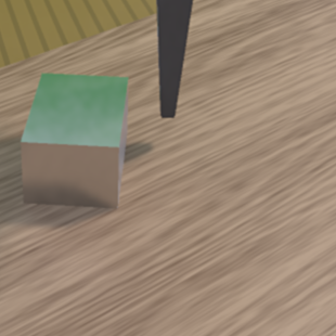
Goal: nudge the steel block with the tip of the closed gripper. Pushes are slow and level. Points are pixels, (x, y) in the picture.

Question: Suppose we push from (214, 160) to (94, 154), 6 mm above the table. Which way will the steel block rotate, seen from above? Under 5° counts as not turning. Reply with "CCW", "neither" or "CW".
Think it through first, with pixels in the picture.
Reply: In the picture, it goes mostly left.
The center of mass is at (78, 137). Projected to the push's height, it's at (78, 153).
The push's line passes through the center of mass.
Pushing left, through the center of mass, slides it with almost no turn.
Answer: neither
